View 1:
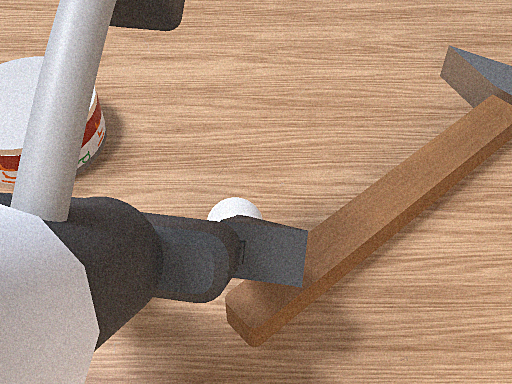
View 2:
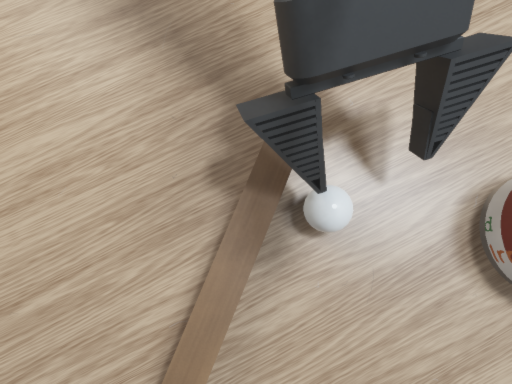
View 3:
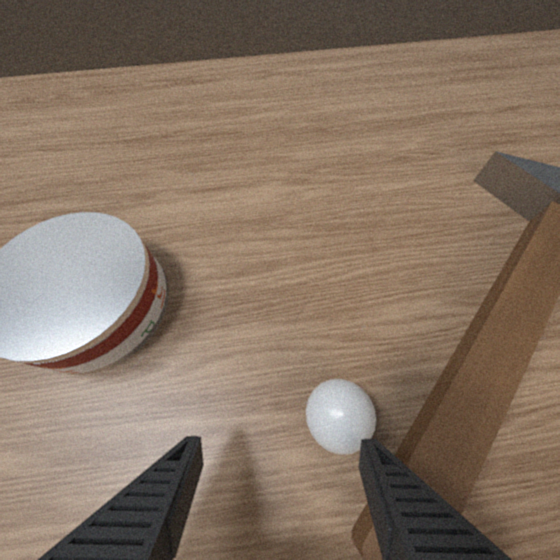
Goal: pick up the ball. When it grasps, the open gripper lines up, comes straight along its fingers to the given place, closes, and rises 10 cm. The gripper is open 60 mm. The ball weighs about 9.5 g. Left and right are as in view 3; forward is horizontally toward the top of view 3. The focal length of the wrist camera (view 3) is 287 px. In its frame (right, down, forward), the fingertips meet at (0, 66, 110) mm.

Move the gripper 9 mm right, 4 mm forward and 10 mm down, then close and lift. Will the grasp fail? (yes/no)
yes
